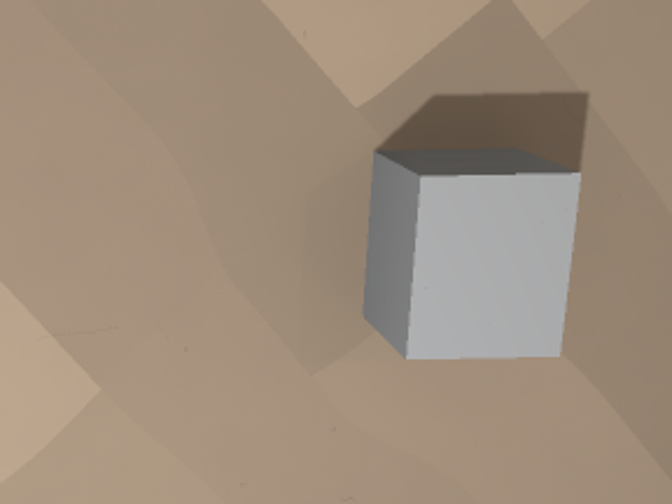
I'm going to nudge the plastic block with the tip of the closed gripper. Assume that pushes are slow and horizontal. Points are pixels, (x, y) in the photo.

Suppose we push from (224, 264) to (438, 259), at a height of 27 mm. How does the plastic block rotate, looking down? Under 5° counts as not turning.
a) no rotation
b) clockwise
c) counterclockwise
a
